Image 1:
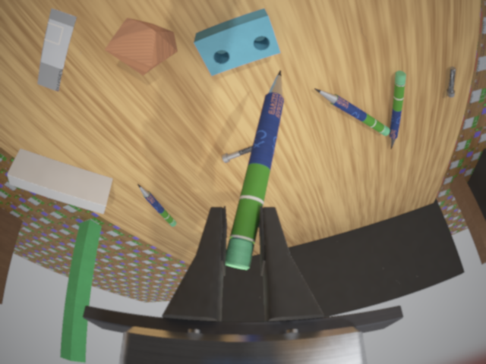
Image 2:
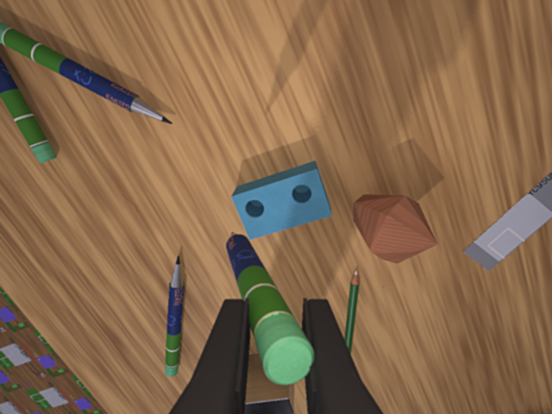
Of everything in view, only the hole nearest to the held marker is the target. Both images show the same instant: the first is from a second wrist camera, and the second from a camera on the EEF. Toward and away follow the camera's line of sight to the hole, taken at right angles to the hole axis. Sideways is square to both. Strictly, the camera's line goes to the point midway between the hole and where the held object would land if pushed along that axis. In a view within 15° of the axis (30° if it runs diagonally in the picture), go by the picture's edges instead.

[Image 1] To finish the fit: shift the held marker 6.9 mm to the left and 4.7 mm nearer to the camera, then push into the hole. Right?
Not yet. Swing the held marker's rear end 20° to the right and 6° nearer to the camera, pivoting on its leading end. Then make that move, and push it straight in.

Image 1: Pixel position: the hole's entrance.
(261, 43)

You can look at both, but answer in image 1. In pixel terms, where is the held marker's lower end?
(280, 70)

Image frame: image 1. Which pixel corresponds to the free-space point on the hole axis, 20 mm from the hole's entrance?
(264, 53)

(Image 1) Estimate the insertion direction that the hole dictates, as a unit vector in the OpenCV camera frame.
[-0.07, -0.81, 0.59]

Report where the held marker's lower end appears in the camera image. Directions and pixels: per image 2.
(232, 233)

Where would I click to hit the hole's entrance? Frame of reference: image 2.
(254, 208)

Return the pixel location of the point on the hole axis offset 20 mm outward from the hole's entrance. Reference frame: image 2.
(251, 220)

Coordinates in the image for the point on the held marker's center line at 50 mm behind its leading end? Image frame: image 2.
(243, 257)

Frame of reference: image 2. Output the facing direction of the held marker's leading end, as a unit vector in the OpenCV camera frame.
[-0.22, -0.16, 0.96]

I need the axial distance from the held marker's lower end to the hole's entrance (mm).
44.8 mm

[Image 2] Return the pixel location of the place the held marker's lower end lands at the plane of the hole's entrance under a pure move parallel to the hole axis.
(243, 206)

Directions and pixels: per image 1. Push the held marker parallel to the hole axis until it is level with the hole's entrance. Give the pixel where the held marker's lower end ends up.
(270, 45)
